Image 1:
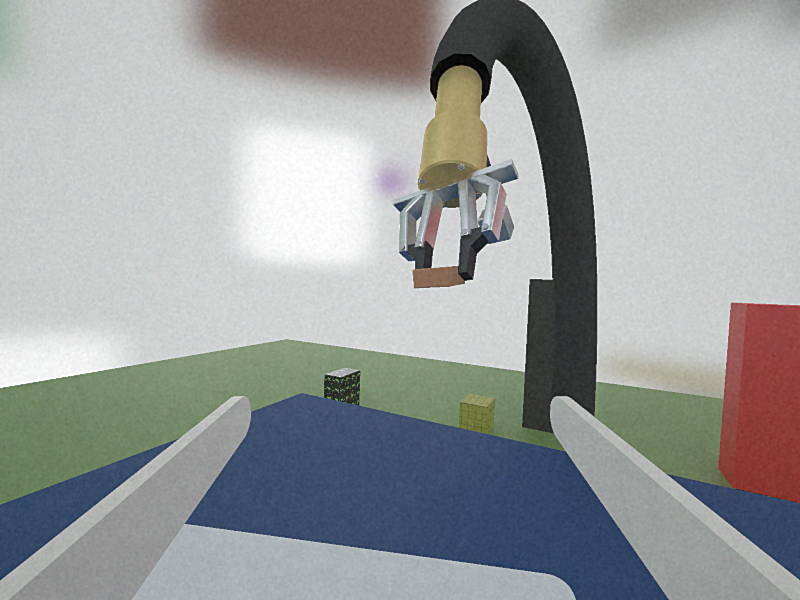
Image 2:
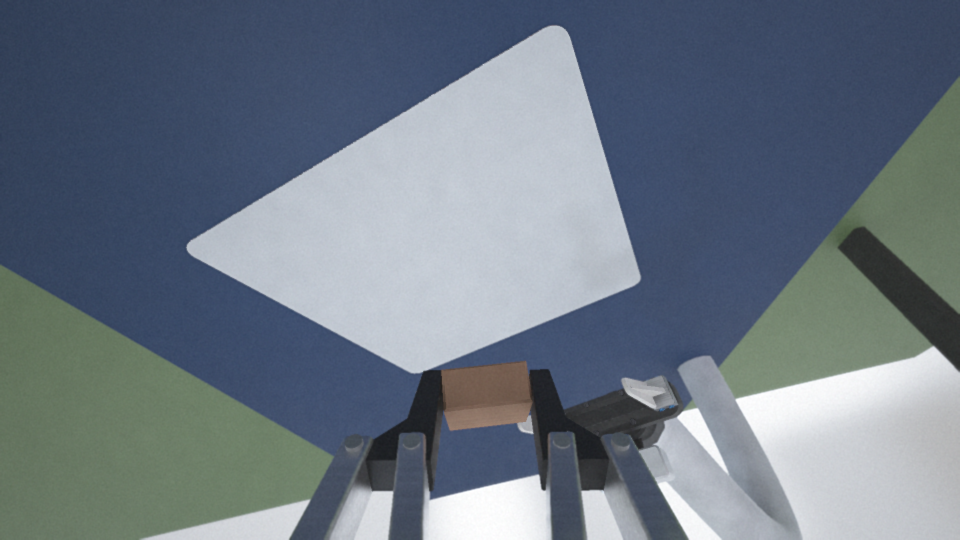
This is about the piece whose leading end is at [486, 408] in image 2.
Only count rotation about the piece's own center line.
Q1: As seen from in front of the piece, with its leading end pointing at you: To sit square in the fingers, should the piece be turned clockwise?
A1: No
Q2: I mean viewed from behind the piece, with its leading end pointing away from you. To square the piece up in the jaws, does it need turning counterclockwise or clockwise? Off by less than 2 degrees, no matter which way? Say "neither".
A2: Clockwise
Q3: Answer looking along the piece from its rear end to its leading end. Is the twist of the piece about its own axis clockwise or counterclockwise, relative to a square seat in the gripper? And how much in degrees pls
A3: 6.0 degrees counterclockwise
